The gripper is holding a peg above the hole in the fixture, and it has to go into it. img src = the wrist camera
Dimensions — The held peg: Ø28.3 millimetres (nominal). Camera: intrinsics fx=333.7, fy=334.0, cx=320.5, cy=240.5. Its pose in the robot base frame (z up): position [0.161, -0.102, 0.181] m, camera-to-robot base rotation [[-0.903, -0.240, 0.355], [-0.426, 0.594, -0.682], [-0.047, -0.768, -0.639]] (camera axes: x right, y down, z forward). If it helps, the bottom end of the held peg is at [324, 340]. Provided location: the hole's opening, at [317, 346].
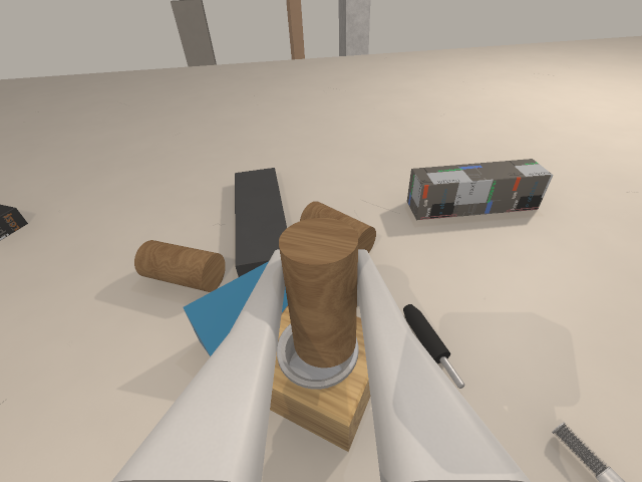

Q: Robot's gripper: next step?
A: Swing the peg's tail end 4 degrees to the near side, pivoting on its tip. Move the peg 3.8 mm left and 6.8 mm to the far side. Then slide it straight in.
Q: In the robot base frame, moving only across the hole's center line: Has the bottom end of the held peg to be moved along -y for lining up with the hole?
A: Yes
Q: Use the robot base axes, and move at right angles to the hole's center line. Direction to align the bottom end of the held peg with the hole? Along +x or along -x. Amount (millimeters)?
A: +x, 6.7 mm
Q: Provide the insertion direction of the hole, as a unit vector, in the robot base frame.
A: [0.00, 0.00, -1.00]
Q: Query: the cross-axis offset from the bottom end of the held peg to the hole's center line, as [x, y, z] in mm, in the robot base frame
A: [6.7, -4.1, 0.0]
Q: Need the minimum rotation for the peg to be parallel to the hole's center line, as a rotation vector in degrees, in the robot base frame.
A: [-3, -2, 0]
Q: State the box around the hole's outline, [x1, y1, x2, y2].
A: [284, 319, 350, 377]
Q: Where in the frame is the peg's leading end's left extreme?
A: [294, 342]
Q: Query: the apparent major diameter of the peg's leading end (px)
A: 62 px
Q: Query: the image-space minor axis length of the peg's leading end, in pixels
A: 51 px
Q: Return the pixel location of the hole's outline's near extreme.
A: [319, 377]
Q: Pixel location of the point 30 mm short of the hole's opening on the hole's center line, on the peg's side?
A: [313, 307]
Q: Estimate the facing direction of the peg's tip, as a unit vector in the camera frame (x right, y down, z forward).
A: [0.05, 0.81, 0.59]
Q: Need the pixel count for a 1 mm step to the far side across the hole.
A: 1.8
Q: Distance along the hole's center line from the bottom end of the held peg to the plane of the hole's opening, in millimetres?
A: 15.0 mm
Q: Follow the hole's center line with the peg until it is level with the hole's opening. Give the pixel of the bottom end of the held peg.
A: [326, 357]
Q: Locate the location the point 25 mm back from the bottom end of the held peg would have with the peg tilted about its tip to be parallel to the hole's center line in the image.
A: [322, 304]
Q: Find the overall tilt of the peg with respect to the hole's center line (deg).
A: 4 degrees
